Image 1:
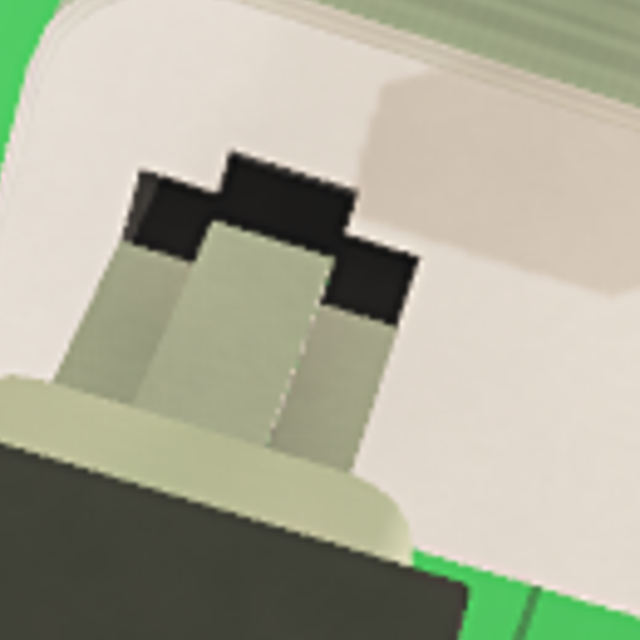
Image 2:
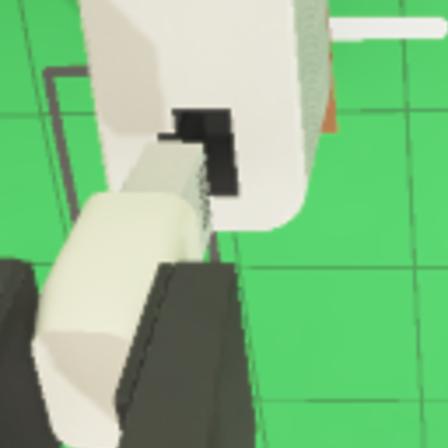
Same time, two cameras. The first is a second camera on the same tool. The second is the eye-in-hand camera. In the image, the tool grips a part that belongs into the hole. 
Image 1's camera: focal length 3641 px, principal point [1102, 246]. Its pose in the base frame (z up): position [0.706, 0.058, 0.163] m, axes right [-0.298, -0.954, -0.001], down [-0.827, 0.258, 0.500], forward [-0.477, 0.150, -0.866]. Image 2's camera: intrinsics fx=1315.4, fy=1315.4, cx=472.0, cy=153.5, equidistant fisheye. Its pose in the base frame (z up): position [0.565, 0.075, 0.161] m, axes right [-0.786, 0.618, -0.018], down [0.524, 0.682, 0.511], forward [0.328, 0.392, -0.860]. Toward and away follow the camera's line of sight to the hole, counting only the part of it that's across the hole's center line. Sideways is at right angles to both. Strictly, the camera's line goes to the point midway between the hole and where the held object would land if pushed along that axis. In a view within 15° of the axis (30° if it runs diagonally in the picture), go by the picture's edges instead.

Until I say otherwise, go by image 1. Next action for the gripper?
Move the part 1.6 mm away from the camera. Then slide it straight in.

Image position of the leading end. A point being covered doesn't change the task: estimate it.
[240, 347]

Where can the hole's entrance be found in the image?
[260, 281]

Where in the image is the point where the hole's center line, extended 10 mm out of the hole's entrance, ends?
[211, 406]

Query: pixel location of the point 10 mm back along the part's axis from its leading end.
[189, 478]

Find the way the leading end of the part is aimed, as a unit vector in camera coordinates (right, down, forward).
[-0.01, -0.48, 0.88]

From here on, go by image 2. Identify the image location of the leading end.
[180, 184]

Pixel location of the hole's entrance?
[206, 153]

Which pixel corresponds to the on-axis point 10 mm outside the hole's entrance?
[189, 198]

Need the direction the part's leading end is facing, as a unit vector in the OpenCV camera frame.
[0.04, -0.51, 0.86]

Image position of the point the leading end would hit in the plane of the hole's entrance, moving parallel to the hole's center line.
[193, 151]

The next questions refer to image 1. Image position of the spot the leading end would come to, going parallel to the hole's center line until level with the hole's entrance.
[277, 254]
